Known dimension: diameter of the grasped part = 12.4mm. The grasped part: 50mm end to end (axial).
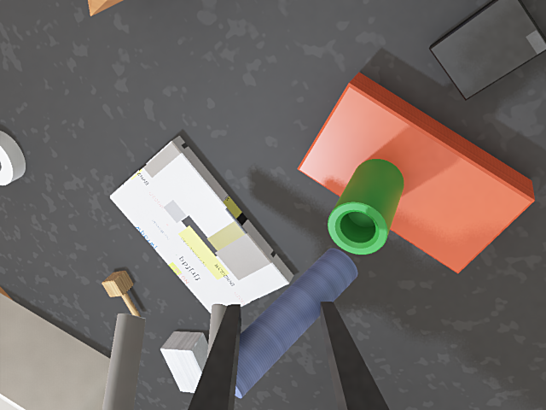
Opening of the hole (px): [356, 229]
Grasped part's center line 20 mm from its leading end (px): [300, 305]
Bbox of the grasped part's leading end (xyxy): [326, 248, 357, 279]
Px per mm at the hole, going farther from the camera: 2.4
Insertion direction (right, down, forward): [0.37, -0.46, 0.80]
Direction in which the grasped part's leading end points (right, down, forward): [0.69, -0.56, 0.46]
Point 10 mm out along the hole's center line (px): [349, 244]

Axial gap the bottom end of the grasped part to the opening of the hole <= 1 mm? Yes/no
No
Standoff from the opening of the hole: 1.92 cm
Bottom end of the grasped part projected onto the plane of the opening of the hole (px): [355, 232]
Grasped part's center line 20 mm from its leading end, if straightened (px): [324, 303]

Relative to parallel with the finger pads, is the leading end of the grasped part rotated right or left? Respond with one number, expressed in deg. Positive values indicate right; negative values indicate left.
45

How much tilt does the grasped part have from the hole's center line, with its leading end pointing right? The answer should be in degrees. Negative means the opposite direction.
18

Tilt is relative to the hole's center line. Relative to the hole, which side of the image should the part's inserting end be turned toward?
Left

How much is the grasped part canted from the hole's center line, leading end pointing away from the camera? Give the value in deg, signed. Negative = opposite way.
-21

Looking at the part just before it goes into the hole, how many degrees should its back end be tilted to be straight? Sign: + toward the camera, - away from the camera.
+21°

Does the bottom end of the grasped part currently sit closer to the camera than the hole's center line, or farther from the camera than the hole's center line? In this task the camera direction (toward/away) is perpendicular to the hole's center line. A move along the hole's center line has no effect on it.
Farther

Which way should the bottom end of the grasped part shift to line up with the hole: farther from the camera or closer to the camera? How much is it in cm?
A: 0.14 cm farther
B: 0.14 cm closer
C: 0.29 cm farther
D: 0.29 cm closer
B
